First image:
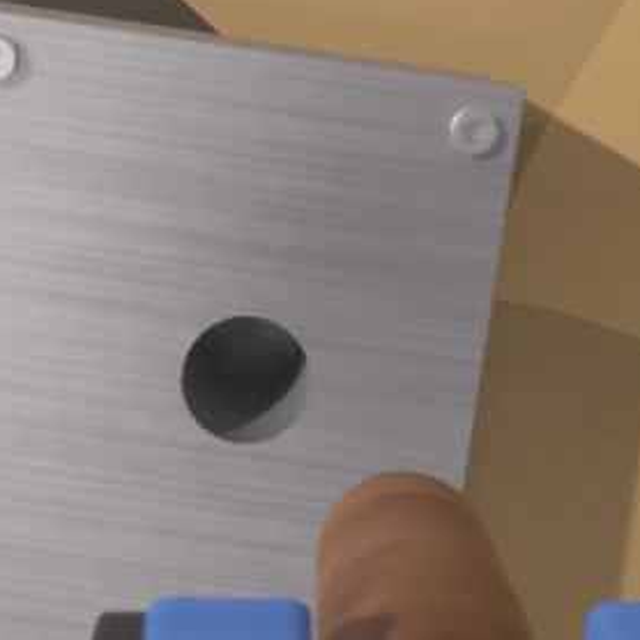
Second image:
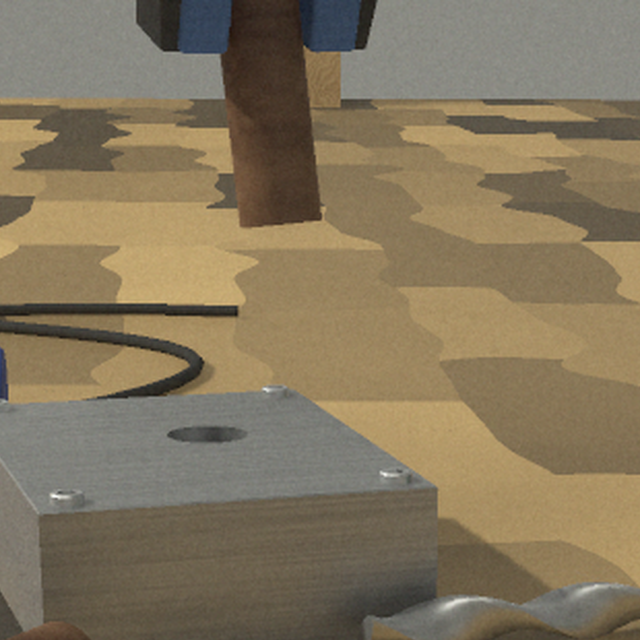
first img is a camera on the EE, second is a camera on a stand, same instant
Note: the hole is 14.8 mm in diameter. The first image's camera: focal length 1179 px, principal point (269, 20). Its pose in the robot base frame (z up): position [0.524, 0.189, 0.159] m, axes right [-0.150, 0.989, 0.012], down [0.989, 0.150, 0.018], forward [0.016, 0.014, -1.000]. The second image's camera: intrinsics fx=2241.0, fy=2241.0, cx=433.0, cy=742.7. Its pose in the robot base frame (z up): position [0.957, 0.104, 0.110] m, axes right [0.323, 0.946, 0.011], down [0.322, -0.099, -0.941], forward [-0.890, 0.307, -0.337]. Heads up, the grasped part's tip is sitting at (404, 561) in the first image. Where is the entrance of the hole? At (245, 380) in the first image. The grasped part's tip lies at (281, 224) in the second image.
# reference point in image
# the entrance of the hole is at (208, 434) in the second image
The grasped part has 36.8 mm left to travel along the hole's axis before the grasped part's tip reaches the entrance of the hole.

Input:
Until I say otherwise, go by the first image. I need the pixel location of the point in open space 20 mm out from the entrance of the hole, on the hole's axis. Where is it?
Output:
(244, 446)

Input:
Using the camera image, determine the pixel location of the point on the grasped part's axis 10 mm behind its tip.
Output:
(414, 606)

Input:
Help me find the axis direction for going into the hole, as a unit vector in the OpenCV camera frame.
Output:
[-0.01, -0.02, 1.00]

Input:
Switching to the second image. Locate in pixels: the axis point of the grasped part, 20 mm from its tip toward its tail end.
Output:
(268, 106)

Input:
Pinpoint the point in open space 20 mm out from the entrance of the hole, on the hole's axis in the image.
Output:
(205, 322)

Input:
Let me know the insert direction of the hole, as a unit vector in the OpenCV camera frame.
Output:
[-0.01, 0.94, 0.34]

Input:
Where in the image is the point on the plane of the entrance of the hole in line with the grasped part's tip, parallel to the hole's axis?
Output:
(283, 431)

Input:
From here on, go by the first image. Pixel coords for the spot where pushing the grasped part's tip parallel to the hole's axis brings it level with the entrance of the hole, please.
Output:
(363, 407)

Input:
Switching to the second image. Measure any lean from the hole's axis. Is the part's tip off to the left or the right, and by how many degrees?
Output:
The right, 5.7°

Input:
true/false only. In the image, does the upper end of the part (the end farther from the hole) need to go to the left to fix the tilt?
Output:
false

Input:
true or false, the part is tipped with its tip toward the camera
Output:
true

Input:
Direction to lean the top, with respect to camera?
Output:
Toward the camera.

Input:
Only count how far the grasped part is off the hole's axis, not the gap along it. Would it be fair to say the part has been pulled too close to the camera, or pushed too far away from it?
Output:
pushed

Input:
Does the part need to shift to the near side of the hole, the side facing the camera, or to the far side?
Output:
near

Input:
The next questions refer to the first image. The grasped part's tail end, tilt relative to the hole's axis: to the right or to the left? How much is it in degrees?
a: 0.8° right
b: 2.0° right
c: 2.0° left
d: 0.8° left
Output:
c
